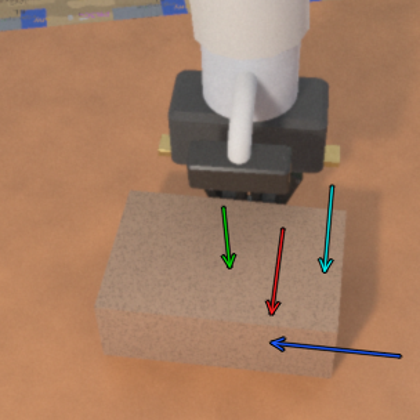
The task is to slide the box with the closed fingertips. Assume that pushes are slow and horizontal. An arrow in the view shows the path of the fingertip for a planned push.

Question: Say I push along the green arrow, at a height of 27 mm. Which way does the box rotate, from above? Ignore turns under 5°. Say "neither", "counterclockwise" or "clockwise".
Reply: neither
